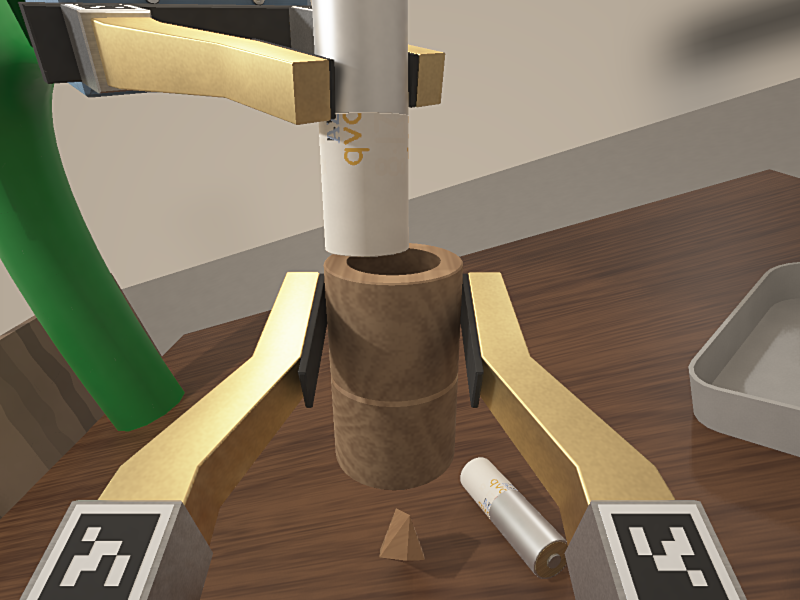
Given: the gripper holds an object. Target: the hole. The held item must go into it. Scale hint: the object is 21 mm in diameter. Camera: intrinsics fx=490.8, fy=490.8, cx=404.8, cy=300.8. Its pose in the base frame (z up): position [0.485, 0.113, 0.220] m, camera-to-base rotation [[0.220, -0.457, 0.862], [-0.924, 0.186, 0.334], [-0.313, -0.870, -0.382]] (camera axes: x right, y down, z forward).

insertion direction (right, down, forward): [0.00, 0.93, 0.37]
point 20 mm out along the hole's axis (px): (392, 179)
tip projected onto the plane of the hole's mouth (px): (367, 258)
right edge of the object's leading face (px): (408, 248)
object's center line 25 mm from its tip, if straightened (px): (364, 145)
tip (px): (367, 249)
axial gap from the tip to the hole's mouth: 2.4 mm

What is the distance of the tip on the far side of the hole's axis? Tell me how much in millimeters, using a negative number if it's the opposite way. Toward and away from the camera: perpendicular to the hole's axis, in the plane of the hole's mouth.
2.0

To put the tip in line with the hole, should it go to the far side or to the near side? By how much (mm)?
near side, 2.0 mm

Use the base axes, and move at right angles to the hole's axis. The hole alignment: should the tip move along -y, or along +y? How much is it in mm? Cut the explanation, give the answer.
-y, 6.5 mm
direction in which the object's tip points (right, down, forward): [0.01, 0.96, 0.30]

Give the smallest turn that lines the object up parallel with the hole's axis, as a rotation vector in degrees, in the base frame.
[1, -4, -1]
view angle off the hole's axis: 73°

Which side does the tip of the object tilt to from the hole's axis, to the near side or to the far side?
near side

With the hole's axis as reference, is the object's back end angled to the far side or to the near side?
far side

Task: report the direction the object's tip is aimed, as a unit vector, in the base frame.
[-0.18, 0.27, -0.95]
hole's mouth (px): (393, 260)

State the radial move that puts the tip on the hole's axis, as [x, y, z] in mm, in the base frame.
[-0.1, -6.5, -2.0]
